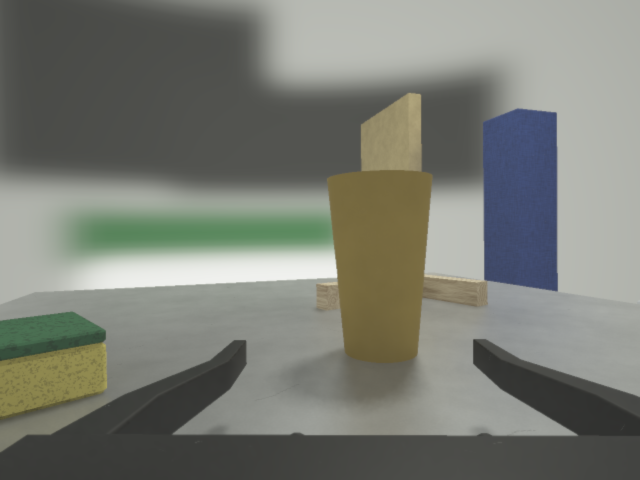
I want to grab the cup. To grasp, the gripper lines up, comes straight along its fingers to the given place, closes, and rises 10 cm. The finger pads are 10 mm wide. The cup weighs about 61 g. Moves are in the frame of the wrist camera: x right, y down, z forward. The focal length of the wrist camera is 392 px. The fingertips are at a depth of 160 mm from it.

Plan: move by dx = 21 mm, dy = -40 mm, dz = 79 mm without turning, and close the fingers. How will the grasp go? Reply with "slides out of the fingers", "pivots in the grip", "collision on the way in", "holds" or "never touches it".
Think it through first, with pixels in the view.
Open fingertips: [305, 251] and [456, 249]
Their height above the table: 64 mm
Way in: clear.
The fingers overlap it by 22 mm from their tips.
Width at the pads: 54 mm
Once gripped, the pads press on it about 10° from head-on.
Weight: about 61 g
Center of mass: [379, 266]
The pads can hold that.
Answer: holds

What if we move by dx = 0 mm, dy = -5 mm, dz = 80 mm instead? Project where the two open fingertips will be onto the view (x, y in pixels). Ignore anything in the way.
[270, 306] and [421, 305]

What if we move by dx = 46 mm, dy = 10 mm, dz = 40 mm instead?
[349, 350] and [531, 349]

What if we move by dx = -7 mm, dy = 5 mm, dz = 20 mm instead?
[239, 350] and [439, 350]

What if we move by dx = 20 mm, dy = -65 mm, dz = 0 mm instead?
[294, 194] and [521, 191]

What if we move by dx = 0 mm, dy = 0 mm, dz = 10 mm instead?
[251, 345] and [463, 344]

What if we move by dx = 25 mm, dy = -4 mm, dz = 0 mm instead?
[308, 342] and [535, 341]

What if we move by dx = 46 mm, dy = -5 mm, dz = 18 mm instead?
[355, 331] and [560, 330]
